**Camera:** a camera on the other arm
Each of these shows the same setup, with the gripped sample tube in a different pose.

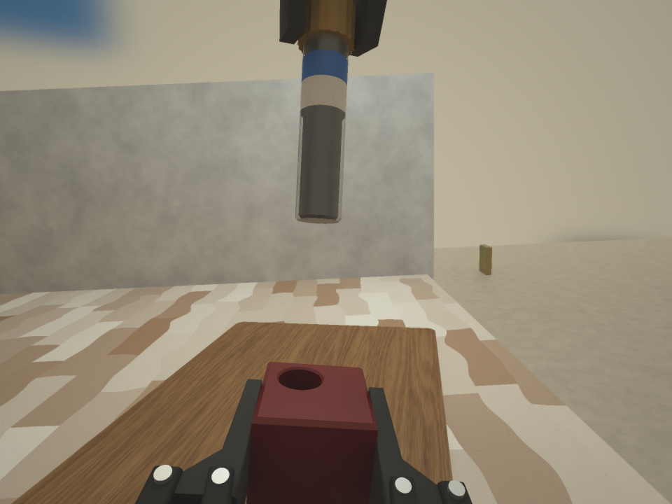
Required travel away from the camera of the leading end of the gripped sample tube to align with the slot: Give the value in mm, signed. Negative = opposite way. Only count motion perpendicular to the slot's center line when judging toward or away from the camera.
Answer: 6.1
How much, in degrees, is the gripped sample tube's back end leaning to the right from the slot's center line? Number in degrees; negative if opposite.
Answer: -2
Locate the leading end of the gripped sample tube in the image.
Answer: [318, 221]
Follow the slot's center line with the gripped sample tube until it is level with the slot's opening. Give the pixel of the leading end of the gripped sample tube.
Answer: [303, 386]
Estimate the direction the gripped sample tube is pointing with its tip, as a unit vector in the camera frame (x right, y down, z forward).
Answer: [-0.04, 1.00, -0.05]

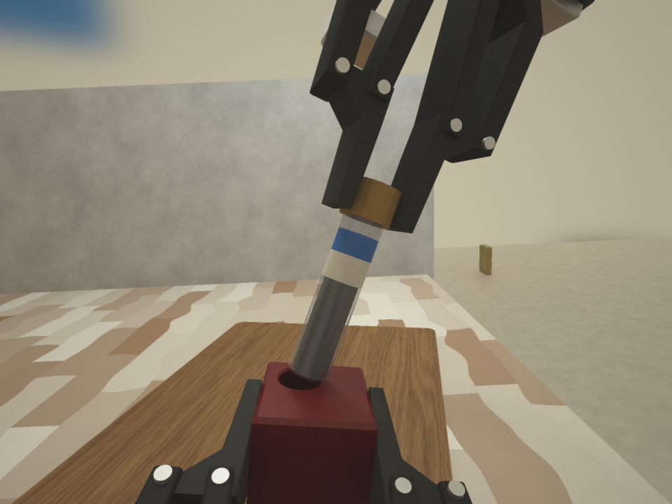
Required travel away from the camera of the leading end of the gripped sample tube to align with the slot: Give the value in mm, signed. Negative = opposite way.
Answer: 2.2
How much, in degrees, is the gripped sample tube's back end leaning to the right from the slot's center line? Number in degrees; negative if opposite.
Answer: 15
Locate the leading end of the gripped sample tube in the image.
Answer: [308, 373]
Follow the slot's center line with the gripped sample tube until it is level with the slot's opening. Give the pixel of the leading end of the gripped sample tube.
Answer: [307, 381]
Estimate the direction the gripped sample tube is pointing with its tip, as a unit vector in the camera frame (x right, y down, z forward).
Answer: [-0.34, 0.94, 0.01]

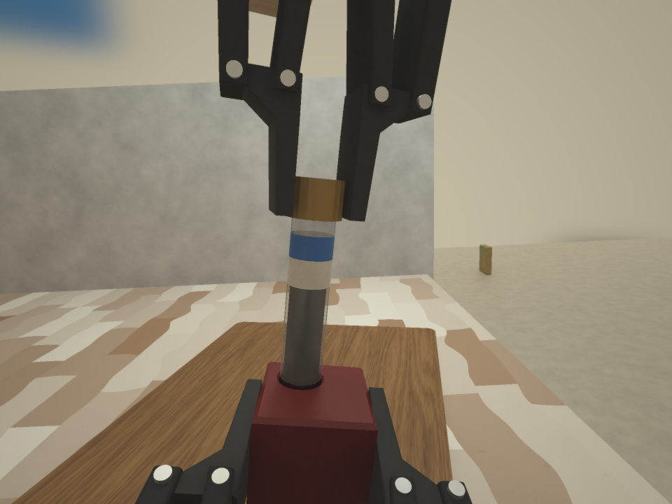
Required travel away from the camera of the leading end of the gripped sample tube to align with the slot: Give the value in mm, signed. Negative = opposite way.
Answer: 0.0
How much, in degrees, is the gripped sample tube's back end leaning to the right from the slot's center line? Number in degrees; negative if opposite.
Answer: 0
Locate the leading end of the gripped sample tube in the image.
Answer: [300, 377]
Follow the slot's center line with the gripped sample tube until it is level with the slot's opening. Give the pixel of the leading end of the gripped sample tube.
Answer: [300, 377]
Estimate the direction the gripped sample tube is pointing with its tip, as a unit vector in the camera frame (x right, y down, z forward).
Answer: [-0.09, 0.98, 0.17]

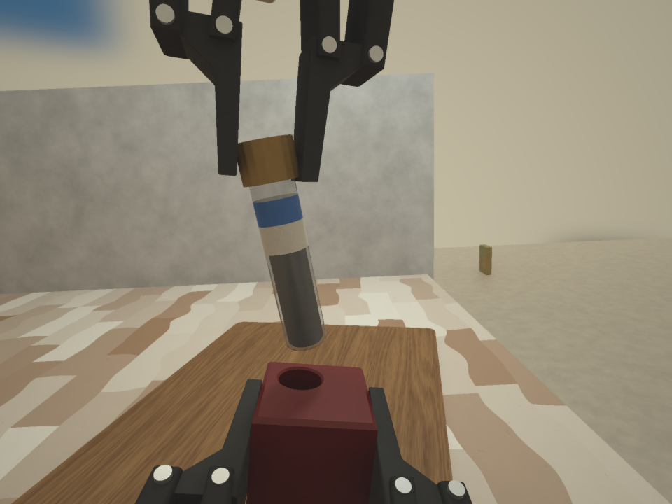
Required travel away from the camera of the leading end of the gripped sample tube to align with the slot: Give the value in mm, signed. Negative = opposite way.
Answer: -2.0
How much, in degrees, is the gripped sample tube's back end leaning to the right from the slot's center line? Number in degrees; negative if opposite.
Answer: -16
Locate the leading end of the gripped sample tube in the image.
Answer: [306, 341]
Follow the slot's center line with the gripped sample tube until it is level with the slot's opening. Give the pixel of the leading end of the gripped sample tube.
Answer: [303, 375]
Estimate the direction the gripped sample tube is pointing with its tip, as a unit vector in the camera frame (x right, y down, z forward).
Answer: [0.18, 0.95, 0.25]

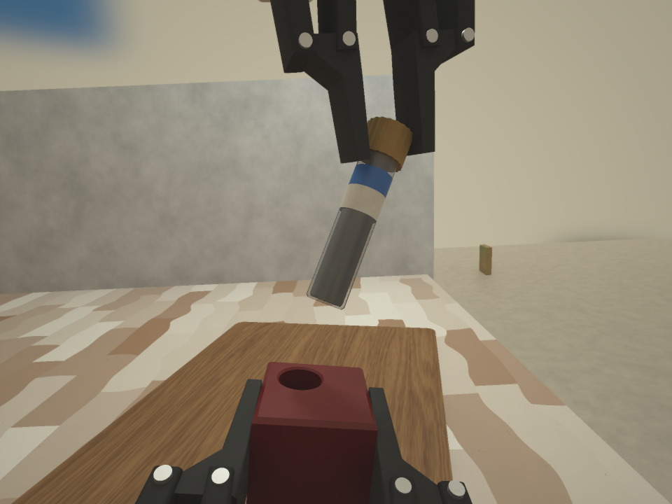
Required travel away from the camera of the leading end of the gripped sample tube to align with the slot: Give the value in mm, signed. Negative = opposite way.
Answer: -5.9
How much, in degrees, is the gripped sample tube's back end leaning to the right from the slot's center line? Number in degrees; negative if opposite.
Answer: 16
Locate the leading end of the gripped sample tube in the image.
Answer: [324, 303]
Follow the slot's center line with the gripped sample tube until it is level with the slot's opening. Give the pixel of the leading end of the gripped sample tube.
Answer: [317, 371]
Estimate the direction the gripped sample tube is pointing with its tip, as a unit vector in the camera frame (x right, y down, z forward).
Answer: [-0.36, 0.93, -0.12]

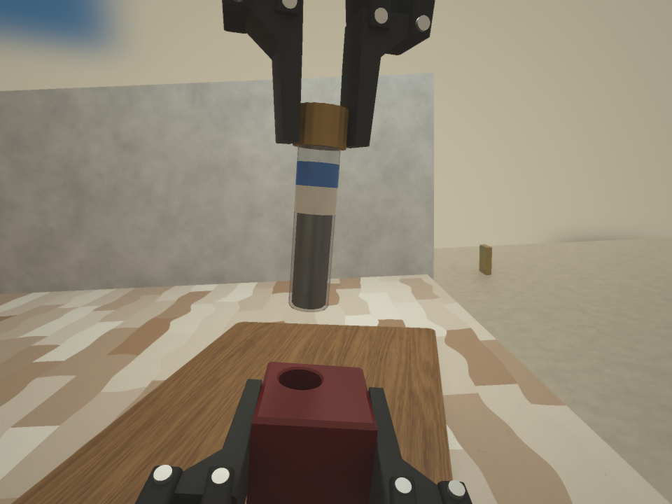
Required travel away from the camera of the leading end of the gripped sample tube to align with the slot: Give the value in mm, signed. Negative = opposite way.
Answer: -9.6
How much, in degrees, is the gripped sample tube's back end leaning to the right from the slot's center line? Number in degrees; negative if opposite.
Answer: -1
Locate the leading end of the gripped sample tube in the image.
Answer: [308, 306]
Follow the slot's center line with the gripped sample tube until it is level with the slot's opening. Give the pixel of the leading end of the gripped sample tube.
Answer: [303, 366]
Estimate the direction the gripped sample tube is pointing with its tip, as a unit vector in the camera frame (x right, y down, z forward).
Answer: [-0.08, 0.98, 0.17]
